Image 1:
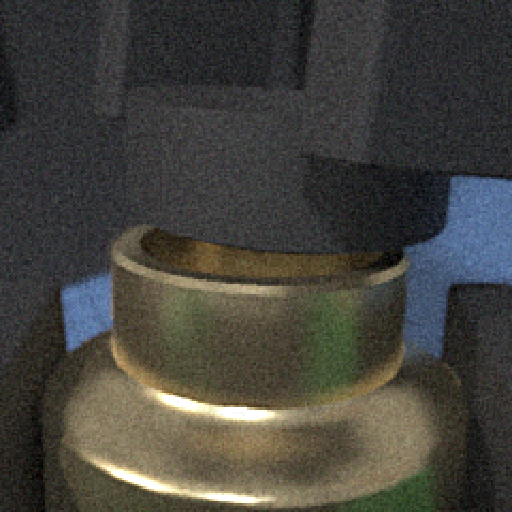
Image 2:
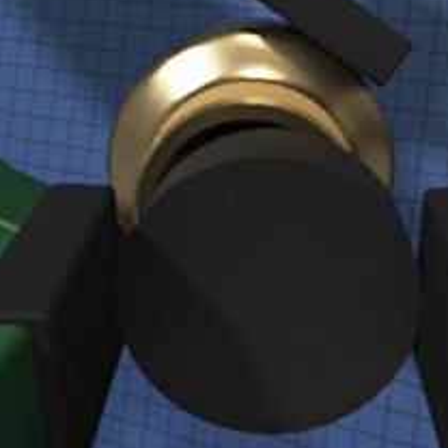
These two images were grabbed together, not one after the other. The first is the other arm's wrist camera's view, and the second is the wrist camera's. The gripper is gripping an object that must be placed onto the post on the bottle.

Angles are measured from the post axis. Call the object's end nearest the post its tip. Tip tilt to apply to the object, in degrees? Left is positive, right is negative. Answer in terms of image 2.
+3°
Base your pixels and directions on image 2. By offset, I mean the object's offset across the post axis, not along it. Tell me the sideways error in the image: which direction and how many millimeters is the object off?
Right, 4.0 mm
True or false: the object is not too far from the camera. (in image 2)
False
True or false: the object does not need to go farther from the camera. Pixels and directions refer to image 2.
True
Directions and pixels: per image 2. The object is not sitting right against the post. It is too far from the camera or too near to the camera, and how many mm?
Too far from the camera, by 6.1 mm.
